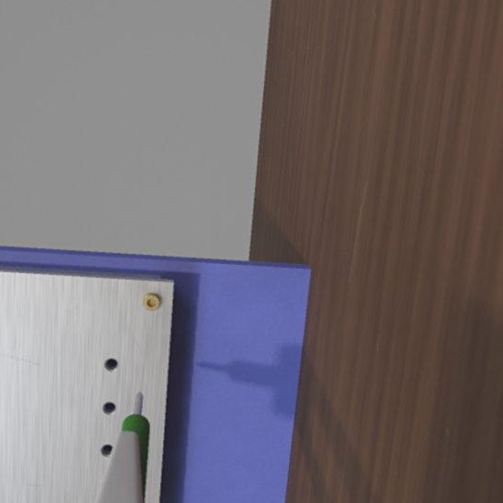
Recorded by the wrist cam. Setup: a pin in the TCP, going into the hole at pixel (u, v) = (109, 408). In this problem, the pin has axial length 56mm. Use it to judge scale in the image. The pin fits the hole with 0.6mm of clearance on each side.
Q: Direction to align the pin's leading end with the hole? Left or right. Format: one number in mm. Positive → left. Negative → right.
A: 7

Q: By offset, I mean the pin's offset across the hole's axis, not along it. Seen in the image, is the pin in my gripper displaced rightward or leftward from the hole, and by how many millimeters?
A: Rightward, 7 mm

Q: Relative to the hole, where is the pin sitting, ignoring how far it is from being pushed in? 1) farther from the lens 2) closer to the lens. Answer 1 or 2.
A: 2

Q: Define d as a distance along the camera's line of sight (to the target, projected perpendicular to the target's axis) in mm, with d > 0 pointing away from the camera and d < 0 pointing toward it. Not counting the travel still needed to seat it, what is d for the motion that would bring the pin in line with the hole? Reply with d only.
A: 12
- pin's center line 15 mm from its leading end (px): (136, 421)
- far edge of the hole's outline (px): (109, 413)
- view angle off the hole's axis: 29 degrees
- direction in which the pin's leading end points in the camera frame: [0.00, -0.22, 0.97]
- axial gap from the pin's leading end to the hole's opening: 11 mm
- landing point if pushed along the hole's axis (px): (142, 371)
